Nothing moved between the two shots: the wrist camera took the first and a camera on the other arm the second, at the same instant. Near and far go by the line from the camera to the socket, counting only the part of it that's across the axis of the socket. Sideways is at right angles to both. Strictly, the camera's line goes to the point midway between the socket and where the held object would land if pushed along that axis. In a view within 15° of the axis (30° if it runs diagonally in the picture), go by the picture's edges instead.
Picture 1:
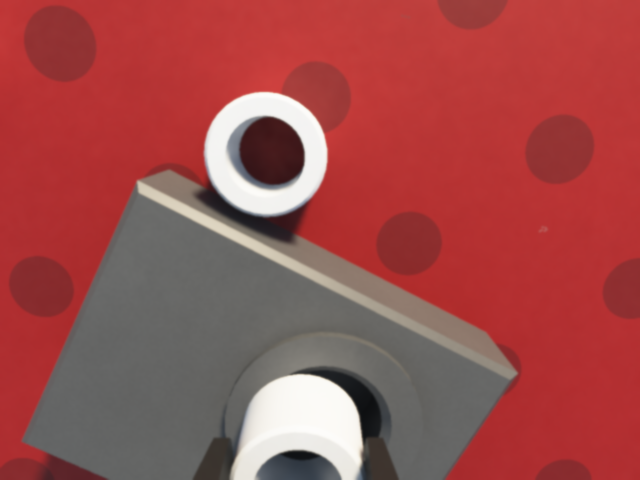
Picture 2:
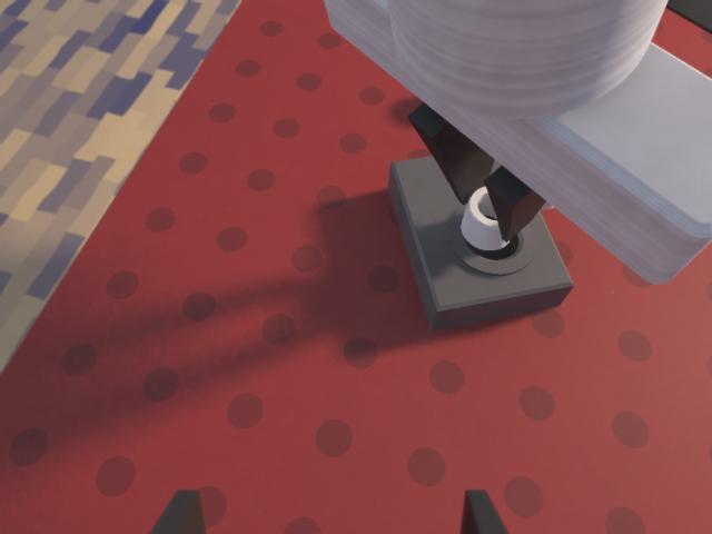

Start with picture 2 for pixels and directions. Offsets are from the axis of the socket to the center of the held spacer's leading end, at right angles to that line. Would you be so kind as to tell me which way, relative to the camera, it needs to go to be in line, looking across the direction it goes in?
Toward the camera

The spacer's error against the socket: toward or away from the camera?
Away

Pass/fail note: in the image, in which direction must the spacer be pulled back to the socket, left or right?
Right

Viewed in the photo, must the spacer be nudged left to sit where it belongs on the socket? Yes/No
No

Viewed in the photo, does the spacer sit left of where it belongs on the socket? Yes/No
Yes
